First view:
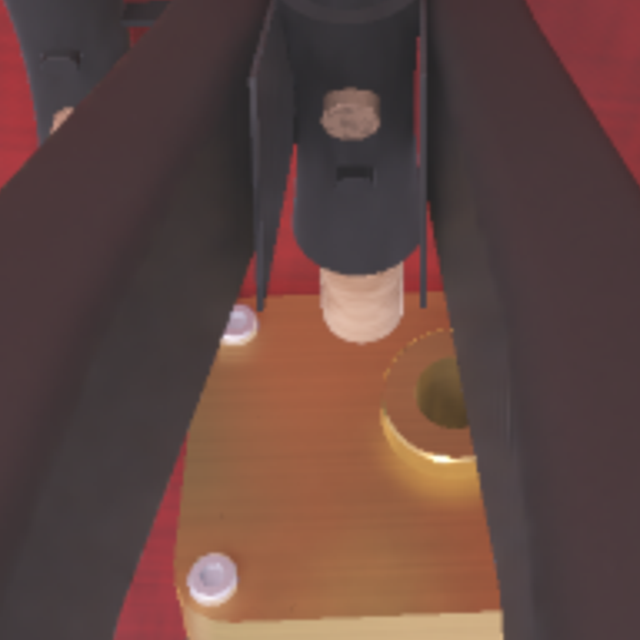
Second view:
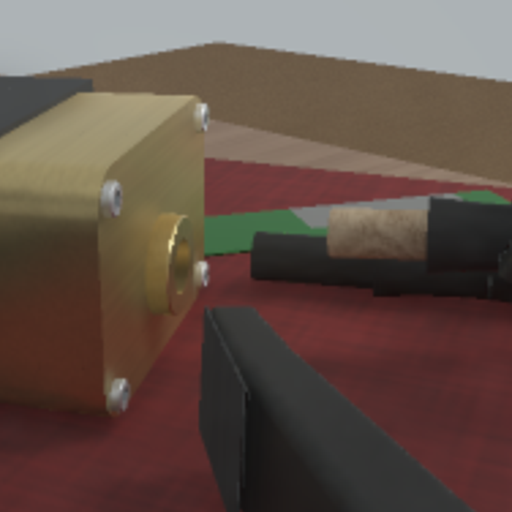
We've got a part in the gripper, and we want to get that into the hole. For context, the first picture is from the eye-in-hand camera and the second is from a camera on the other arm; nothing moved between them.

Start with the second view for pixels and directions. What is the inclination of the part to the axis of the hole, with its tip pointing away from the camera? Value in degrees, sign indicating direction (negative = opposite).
1

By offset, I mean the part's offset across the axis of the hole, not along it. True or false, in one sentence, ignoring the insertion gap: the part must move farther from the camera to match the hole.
False, it must not move farther from the camera.

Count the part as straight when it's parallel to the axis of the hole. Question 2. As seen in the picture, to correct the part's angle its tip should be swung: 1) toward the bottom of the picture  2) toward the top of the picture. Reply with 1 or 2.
2

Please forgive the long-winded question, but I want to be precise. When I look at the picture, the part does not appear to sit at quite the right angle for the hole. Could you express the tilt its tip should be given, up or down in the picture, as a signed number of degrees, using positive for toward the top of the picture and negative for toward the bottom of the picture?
+3°

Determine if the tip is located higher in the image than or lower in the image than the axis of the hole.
Higher

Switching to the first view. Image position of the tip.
x=363, y=308

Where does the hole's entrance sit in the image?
x=456, y=391

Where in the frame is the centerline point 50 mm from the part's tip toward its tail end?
x=353, y=50

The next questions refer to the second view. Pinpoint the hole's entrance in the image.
x=182, y=266

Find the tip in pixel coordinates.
x=330, y=232

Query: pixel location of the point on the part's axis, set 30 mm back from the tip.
x=480, y=236

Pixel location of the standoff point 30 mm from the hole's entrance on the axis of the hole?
x=325, y=278

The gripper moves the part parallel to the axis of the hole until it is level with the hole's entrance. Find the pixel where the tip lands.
x=196, y=223

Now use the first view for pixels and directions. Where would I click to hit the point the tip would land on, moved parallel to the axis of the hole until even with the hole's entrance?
x=368, y=429

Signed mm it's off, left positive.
12 mm

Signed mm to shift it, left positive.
-12 mm
